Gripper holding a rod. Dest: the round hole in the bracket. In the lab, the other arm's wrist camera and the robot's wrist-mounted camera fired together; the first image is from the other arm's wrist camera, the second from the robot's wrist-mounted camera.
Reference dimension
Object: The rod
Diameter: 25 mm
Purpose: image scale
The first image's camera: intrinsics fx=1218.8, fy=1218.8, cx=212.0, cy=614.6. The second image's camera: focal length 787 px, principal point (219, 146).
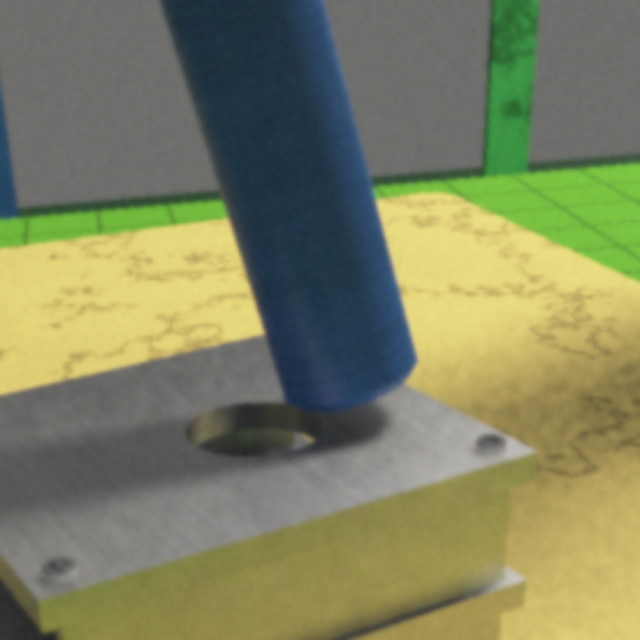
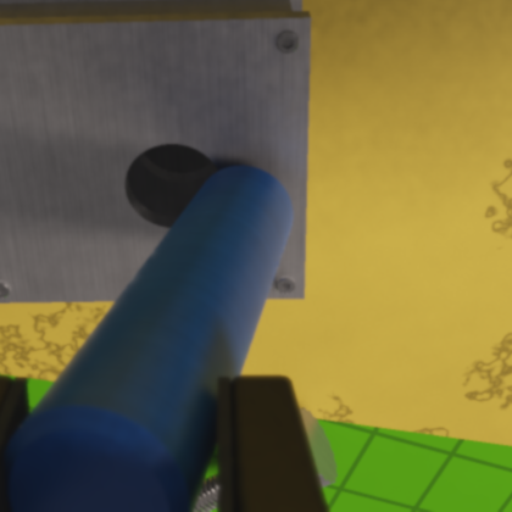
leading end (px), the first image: (353, 389)
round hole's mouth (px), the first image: (254, 428)
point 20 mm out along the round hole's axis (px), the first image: (249, 320)
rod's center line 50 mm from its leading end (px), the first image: (272, 107)
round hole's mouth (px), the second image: (173, 187)
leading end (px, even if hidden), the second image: (245, 210)
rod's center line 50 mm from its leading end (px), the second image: (200, 294)
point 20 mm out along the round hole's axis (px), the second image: (167, 229)
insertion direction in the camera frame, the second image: [0.02, -0.45, 0.89]
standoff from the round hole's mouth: 4.6 mm
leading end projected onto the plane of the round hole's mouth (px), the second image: (245, 200)
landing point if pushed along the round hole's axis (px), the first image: (353, 413)

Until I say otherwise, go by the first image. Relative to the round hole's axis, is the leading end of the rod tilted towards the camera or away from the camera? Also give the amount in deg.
towards, 5°

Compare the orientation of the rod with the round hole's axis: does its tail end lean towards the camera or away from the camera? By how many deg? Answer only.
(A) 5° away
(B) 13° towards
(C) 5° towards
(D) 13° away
A

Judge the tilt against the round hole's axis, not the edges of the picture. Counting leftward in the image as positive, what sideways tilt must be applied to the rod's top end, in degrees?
-15°

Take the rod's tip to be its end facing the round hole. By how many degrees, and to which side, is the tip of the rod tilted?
15° to the right

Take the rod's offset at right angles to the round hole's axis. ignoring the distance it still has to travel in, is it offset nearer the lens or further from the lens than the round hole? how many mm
further from the lens, 5.5 mm

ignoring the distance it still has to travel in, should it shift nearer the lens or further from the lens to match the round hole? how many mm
nearer the lens, 5.5 mm

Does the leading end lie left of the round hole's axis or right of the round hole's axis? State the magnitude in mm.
right, 18.2 mm

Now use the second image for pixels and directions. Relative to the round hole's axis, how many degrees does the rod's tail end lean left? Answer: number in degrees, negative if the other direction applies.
+12

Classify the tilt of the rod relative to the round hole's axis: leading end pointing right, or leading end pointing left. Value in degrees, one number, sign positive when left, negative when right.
-12
